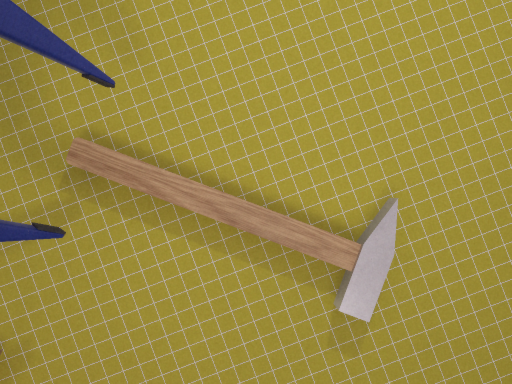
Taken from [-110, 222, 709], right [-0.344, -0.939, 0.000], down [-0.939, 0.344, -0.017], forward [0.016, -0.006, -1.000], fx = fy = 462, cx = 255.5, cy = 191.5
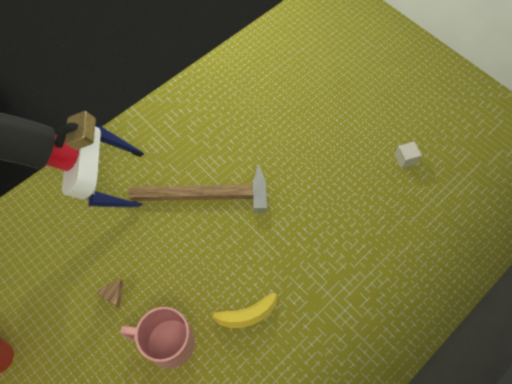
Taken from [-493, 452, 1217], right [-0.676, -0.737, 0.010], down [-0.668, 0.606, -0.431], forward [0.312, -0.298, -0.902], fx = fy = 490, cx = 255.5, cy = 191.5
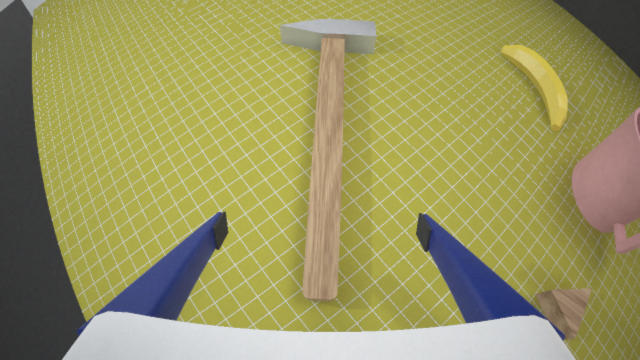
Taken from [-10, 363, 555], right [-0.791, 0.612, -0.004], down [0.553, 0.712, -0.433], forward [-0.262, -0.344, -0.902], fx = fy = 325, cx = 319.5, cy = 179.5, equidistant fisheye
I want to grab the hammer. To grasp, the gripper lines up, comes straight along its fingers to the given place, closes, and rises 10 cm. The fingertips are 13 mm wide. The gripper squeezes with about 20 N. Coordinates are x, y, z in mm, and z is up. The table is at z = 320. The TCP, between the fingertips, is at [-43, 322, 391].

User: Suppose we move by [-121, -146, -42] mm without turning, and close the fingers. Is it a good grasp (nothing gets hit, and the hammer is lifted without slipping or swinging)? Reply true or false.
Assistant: false

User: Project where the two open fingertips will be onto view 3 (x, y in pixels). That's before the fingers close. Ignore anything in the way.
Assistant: [273, 44] and [381, 45]

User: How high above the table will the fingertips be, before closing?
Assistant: 29 mm
